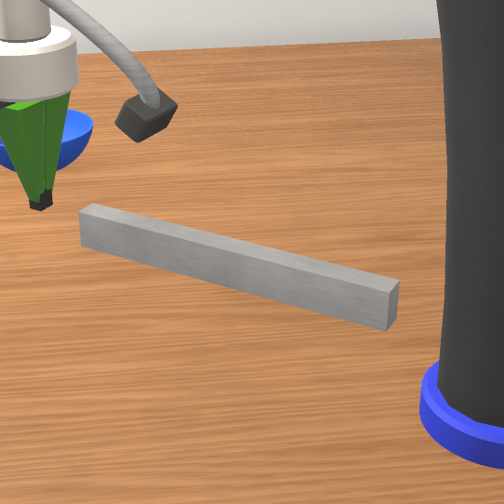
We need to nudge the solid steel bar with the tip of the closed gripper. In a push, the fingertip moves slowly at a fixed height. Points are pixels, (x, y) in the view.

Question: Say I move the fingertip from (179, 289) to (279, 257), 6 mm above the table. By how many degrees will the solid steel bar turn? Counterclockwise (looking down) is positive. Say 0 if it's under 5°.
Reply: 0
